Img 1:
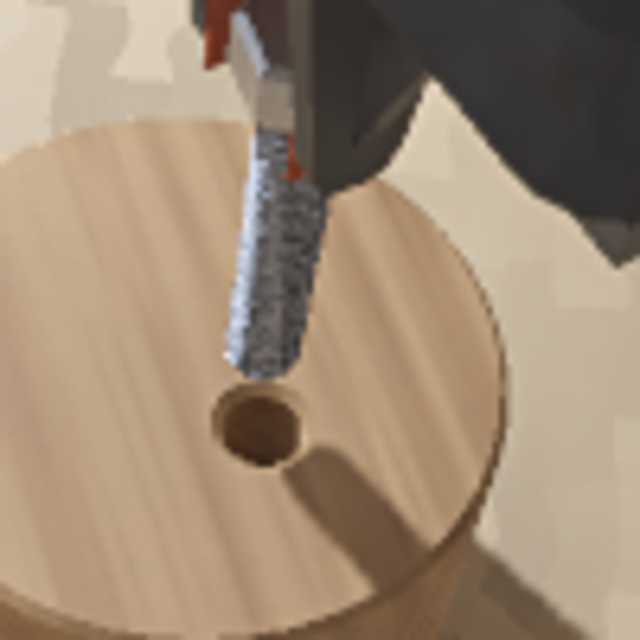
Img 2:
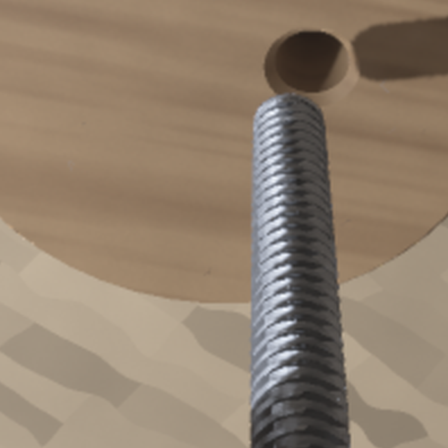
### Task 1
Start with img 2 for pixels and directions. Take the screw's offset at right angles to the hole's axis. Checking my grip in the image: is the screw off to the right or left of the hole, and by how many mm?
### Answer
Left, 3.1 mm

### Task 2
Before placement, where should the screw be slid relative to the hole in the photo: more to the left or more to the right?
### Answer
It should be slid more to the right.

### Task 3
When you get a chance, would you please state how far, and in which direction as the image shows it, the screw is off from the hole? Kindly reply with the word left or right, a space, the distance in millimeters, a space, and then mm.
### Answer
left 3.1 mm

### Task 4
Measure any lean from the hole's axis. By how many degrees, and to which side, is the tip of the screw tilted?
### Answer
3° to the left

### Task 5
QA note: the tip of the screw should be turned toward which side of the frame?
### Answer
Right
